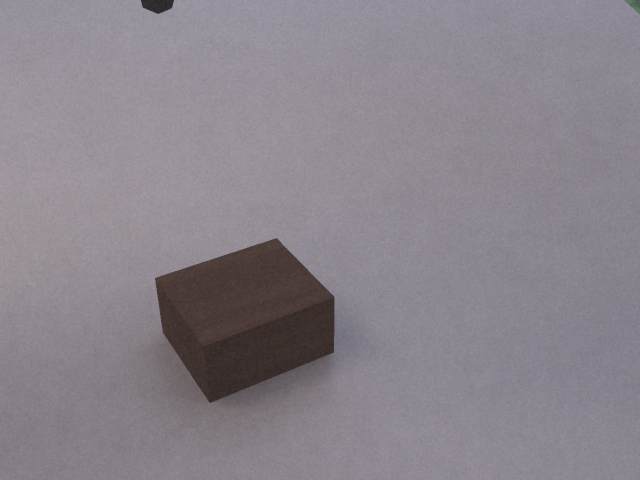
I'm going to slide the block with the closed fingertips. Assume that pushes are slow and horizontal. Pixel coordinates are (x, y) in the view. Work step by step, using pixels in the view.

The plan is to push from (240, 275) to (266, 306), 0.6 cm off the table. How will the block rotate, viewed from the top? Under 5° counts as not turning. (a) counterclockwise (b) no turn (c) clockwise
Center of mass: (245, 315)
Looking along the push, its line passes 2.1 cm left of the center of mass.
Pushing on the left turns it clockwise.
Answer: c
